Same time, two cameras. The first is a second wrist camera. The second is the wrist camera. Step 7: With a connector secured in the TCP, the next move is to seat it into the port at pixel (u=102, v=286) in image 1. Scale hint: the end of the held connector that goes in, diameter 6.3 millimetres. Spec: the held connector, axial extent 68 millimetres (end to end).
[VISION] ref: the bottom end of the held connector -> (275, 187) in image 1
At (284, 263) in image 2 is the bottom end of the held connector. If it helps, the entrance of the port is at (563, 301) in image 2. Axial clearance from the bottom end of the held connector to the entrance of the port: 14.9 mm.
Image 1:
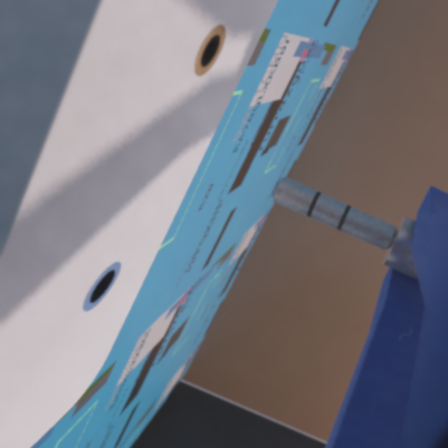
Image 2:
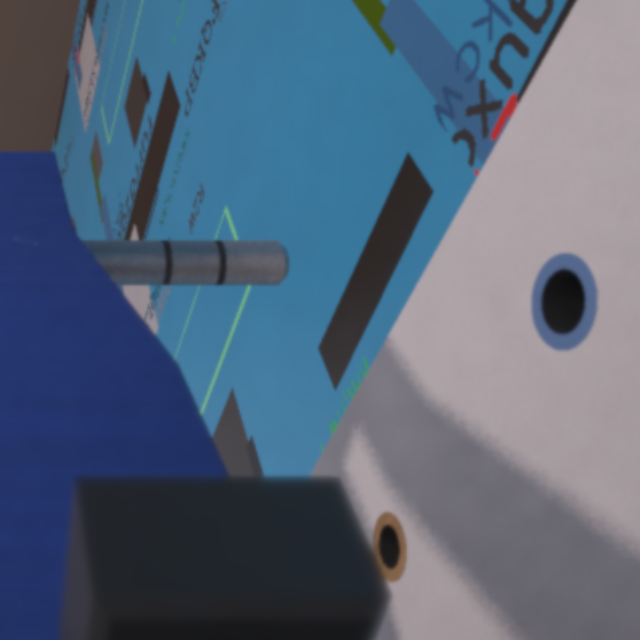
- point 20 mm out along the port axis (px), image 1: (208, 334)
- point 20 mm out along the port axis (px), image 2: (375, 286)
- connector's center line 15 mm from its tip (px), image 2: (178, 263)
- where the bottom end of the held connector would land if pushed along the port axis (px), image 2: (386, 271)
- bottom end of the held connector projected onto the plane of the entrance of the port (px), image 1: (214, 153)
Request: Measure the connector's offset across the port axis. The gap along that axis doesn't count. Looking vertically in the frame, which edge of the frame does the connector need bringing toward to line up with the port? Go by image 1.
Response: The bottom edge
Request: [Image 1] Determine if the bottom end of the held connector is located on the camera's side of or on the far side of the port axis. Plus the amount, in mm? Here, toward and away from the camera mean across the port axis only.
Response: 17 mm to the far side
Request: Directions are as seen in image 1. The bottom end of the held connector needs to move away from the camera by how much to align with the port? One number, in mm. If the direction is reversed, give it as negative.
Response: -17
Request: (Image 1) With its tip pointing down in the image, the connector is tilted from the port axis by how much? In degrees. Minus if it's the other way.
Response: 4
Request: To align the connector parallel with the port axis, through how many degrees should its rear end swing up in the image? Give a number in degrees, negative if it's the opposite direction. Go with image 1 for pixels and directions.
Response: -4
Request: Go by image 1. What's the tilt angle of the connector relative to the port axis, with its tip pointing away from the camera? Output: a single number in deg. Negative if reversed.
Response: 3
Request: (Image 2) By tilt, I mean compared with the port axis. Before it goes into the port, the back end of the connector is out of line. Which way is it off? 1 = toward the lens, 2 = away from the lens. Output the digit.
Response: 2
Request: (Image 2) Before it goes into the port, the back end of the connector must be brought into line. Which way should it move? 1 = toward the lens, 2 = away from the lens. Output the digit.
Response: 1
